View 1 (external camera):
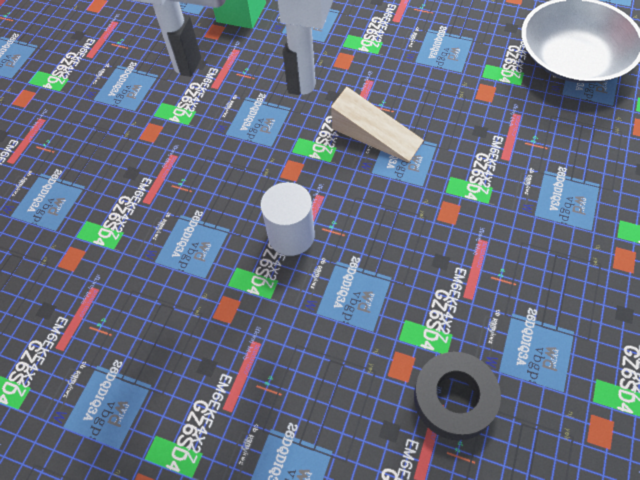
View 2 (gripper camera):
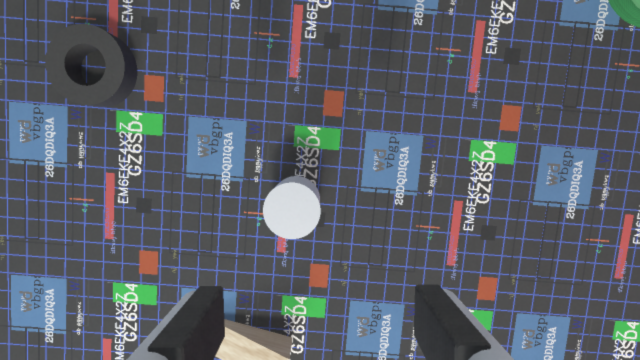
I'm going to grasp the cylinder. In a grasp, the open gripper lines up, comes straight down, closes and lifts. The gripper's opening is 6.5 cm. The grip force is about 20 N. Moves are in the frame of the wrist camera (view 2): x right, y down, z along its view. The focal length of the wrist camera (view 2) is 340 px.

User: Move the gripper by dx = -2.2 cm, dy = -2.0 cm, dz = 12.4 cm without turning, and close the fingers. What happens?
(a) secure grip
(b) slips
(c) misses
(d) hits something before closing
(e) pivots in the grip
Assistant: c

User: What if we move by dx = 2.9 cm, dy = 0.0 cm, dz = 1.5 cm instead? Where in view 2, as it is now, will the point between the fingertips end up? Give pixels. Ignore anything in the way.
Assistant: [393, 296]
